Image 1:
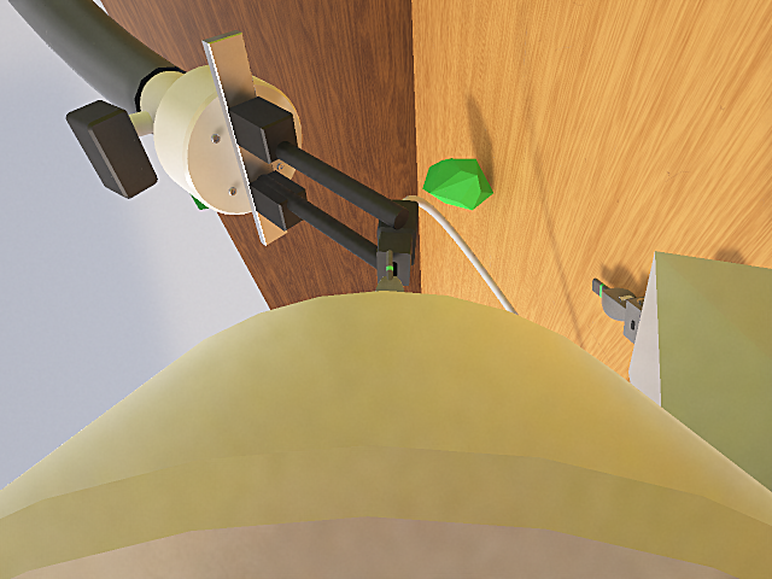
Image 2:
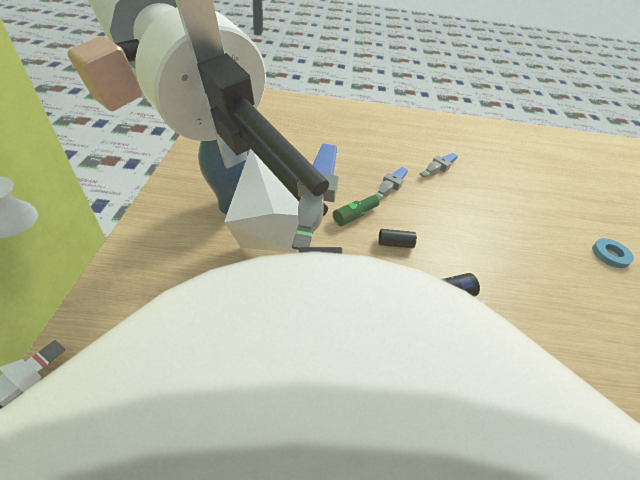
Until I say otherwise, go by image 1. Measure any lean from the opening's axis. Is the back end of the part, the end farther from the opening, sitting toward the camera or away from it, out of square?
Away from it
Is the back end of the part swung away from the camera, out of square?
Yes
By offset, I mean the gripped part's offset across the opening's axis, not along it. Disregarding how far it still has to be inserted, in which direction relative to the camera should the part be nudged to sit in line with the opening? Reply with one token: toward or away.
away
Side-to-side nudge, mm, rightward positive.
2 mm
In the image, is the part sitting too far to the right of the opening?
No
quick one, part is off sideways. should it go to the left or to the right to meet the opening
to the right
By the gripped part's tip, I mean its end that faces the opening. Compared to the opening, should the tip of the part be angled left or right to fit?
Right.
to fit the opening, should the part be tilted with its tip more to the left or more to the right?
right
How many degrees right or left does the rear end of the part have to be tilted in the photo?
7° left.
